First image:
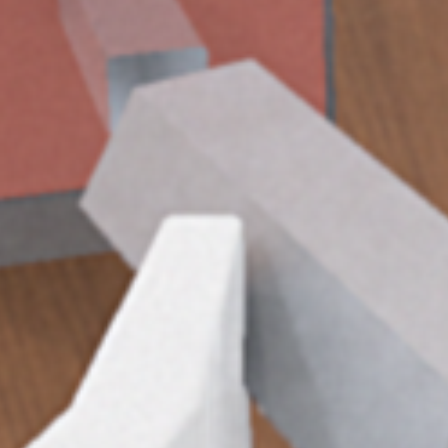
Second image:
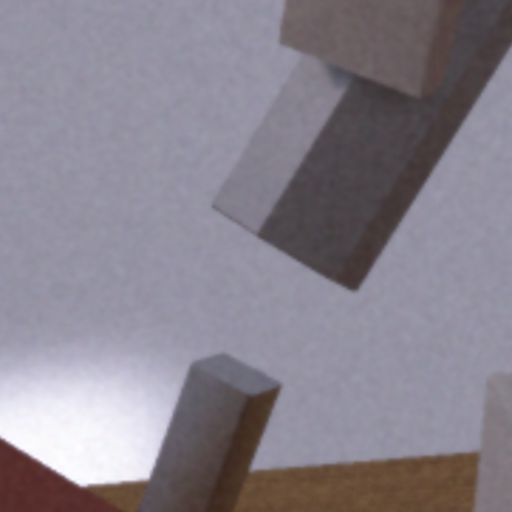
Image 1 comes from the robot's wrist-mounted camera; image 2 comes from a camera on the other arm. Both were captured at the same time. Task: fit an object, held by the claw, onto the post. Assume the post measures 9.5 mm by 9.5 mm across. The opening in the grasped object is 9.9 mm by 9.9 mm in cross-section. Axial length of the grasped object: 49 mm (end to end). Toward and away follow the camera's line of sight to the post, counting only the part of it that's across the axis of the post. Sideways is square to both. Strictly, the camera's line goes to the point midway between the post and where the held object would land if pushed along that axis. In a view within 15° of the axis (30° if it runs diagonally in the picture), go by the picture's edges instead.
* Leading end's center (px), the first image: [195, 170]
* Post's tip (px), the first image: [159, 99]
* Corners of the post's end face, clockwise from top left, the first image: [105, 56], [207, 45], [212, 140], [112, 152]
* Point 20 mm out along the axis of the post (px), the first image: [201, 182]
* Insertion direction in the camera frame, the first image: [-0.30, -0.34, 0.89]
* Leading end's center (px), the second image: [283, 249]
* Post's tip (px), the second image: [237, 373]
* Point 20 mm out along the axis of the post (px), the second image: [290, 231]
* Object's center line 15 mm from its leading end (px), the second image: [347, 147]
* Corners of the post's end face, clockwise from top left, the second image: [189, 362], [223, 352], [284, 384], [251, 396]
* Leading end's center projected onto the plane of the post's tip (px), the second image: [237, 373]
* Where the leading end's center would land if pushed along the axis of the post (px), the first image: [159, 98]
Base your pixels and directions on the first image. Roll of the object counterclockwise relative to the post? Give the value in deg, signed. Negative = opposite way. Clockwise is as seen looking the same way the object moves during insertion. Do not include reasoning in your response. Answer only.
-29
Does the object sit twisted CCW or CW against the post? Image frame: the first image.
It sits twisted 29° CW.
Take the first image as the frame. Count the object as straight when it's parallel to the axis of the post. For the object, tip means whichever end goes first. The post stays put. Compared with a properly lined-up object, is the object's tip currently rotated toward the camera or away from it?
The tip is rotated 11° toward the camera.
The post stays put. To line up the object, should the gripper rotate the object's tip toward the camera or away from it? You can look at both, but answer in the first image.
Rotate the tip 11° away from the camera.
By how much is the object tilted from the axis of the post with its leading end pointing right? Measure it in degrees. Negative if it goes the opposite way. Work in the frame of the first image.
-12
